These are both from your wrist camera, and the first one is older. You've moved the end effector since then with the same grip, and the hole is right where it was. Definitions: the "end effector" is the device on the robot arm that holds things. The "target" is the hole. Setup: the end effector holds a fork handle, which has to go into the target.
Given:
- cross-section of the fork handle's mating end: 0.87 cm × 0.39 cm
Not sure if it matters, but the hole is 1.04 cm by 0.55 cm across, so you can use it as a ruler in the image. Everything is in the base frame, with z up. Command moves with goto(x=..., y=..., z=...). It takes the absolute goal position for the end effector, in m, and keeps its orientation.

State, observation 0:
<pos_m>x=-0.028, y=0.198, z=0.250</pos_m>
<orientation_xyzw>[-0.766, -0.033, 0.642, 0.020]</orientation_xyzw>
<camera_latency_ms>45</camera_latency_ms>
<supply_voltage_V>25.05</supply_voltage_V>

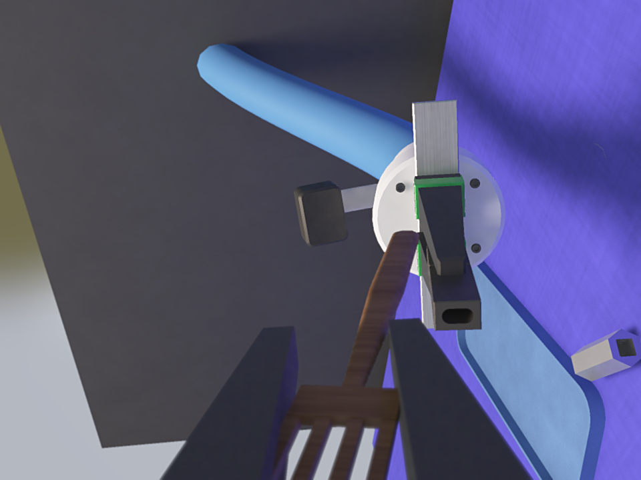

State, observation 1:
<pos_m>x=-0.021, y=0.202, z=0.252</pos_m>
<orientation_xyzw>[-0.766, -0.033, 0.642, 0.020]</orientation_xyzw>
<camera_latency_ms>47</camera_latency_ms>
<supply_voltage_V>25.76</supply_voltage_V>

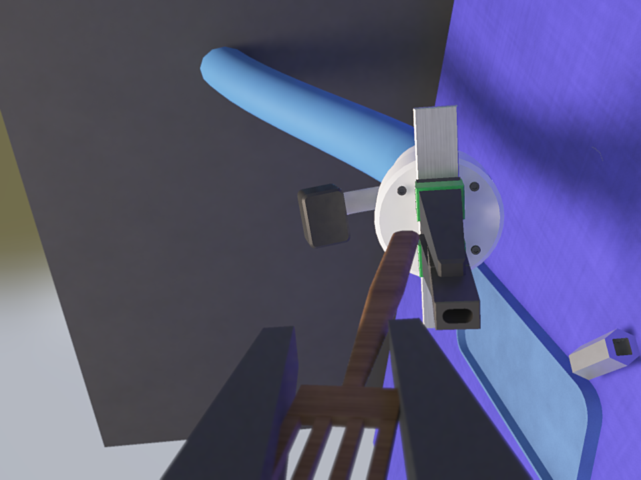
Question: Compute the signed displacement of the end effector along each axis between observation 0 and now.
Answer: x=0.007, y=0.004, z=0.002
